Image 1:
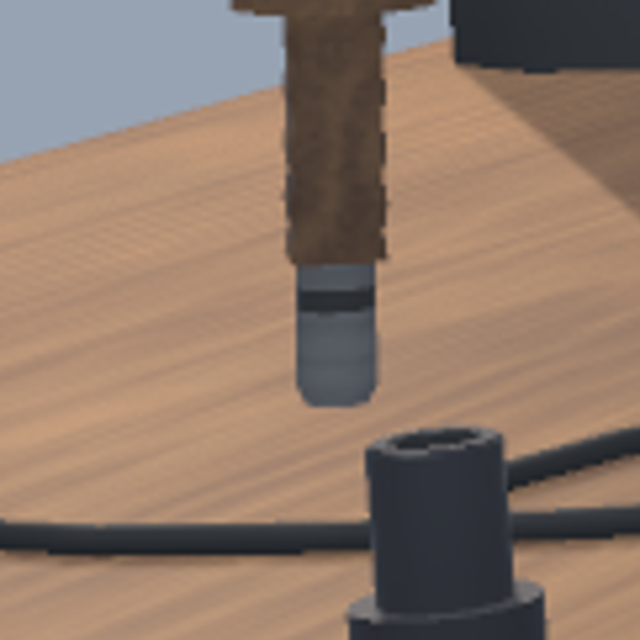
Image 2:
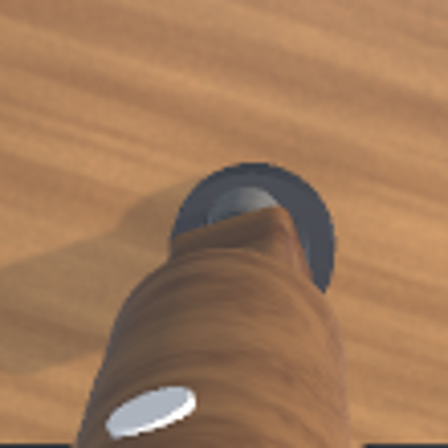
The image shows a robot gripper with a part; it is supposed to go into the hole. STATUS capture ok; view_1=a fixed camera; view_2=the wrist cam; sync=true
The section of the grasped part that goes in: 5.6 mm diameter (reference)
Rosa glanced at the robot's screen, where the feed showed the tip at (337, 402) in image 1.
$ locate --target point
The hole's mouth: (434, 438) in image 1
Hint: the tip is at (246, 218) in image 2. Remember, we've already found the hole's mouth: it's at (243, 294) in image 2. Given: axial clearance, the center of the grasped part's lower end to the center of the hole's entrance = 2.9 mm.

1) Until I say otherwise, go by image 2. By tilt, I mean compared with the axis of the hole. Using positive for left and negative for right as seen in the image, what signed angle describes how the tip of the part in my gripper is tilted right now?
2°
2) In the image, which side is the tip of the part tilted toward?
Left
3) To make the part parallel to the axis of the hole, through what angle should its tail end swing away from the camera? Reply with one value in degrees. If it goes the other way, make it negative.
-3
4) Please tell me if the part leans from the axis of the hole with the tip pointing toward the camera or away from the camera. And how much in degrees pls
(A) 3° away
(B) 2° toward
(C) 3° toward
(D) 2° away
C
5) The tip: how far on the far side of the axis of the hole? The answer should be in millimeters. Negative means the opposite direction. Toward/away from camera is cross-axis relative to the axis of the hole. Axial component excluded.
-6.8
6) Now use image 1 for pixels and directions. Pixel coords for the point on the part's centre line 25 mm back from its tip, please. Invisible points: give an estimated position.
(333, 47)
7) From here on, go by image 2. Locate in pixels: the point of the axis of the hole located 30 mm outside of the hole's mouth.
(212, 435)
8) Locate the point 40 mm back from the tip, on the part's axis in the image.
(216, 443)
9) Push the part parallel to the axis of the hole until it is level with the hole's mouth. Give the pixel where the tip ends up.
(249, 208)
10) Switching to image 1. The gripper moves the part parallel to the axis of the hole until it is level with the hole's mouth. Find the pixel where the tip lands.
(340, 443)
